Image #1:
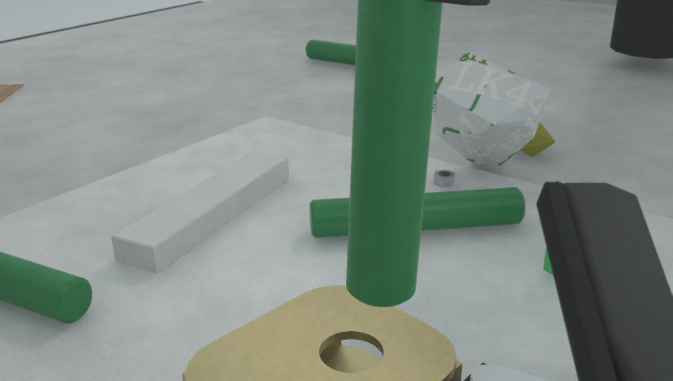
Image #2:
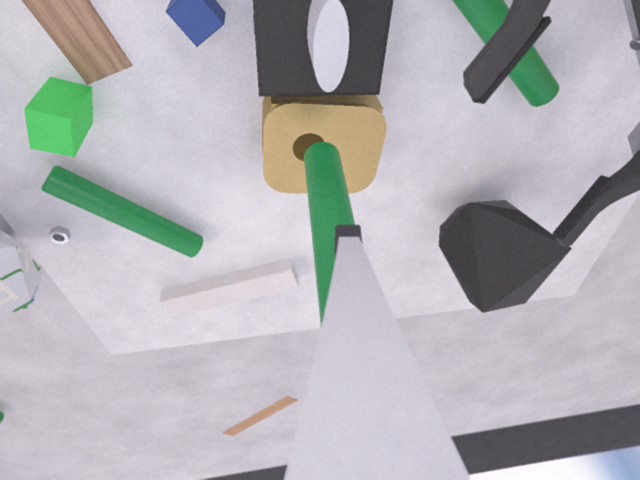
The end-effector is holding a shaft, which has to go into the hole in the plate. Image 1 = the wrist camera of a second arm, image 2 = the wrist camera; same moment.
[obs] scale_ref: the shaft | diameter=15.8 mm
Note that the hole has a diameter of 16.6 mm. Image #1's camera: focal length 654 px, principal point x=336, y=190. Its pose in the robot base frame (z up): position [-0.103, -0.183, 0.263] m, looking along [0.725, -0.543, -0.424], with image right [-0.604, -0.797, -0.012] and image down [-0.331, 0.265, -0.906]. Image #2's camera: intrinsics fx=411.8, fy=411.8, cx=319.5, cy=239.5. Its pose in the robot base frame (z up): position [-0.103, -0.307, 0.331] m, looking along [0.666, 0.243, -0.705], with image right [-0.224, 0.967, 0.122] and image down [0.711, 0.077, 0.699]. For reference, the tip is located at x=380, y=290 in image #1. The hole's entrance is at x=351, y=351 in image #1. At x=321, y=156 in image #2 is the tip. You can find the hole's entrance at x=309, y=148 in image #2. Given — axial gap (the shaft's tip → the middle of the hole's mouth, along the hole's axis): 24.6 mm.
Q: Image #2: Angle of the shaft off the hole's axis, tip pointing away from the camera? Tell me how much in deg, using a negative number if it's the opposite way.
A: 2
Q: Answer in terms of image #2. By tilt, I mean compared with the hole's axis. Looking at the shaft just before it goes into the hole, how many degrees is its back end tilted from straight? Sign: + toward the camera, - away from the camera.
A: +2°
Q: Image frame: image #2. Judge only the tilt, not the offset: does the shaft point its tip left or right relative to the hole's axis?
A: right
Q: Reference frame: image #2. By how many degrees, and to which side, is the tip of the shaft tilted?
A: 2° to the right
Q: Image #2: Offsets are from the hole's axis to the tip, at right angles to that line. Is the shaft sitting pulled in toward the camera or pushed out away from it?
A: Pulled in toward the camera, 10.4 mm.
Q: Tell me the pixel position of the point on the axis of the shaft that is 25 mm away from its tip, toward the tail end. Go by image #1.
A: x=387, y=190
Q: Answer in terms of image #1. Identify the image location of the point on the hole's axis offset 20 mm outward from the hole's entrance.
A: x=351, y=285
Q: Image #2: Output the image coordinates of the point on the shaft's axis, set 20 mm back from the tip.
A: x=326, y=183
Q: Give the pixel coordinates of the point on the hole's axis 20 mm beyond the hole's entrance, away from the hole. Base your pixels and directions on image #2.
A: x=313, y=171
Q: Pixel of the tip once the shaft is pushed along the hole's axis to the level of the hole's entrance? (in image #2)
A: x=315, y=127
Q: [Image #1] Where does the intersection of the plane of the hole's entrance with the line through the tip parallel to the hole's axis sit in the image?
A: x=378, y=376
